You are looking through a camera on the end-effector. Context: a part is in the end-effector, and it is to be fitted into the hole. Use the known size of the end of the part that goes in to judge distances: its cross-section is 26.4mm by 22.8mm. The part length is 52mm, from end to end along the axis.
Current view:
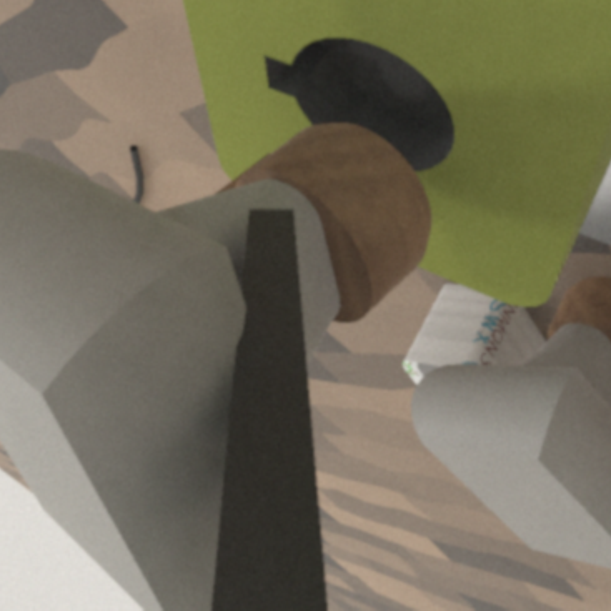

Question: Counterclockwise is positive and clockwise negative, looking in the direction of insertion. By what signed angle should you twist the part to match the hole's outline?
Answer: -17°

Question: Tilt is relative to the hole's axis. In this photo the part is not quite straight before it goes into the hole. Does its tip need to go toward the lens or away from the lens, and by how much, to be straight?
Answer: Toward the lens, 3°

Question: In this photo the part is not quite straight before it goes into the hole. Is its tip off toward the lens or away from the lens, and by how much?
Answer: Away from the lens, 3°

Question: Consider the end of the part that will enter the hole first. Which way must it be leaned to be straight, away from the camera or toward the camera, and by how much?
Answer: Toward the camera, 3°

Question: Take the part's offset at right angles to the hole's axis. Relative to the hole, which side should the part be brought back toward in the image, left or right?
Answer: Left

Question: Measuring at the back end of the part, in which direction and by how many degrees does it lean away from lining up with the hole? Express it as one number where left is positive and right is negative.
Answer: +15°

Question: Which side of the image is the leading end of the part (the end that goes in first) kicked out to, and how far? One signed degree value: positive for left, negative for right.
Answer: -15°

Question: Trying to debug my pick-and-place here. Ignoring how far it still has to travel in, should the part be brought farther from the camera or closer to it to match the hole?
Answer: Closer

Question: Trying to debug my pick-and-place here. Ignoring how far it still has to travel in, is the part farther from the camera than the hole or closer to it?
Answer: Farther
